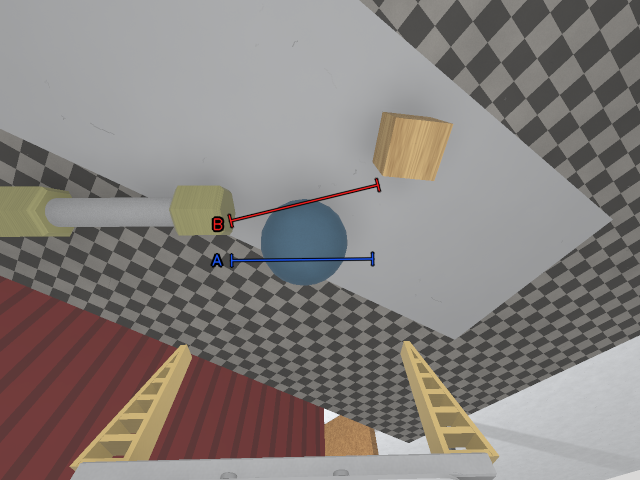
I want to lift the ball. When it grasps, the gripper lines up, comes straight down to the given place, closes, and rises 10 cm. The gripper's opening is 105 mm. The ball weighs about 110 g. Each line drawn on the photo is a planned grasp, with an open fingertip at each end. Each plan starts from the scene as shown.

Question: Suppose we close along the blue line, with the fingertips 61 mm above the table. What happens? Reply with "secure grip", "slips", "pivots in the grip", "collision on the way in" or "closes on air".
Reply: slips

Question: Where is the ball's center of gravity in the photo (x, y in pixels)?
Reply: [304, 242]

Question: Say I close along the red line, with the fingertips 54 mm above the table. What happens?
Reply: The fingers miss it, and close on air.
